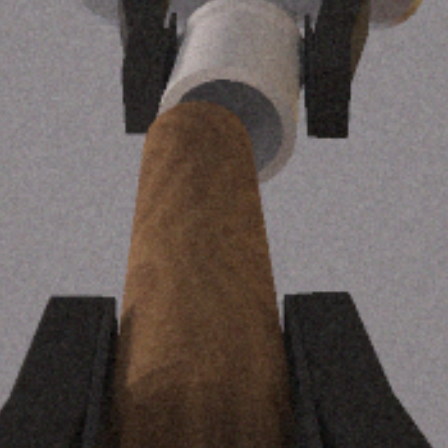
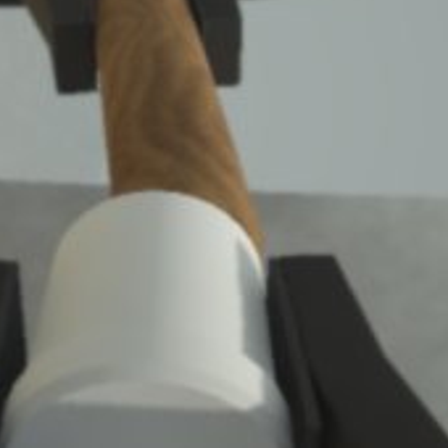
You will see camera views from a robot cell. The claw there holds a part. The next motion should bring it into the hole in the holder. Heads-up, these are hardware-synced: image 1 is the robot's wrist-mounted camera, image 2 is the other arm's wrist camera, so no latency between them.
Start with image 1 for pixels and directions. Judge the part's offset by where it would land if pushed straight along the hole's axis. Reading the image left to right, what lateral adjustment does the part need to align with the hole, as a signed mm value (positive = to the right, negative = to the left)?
+5.6 mm
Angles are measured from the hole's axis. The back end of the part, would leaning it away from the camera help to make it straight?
Yes
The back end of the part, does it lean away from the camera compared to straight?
No
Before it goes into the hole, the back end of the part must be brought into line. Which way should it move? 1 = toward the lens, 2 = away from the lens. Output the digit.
2
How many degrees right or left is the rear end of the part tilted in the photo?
6° right.
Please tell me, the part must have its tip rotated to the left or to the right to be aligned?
To the right.
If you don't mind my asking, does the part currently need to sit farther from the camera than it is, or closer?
closer
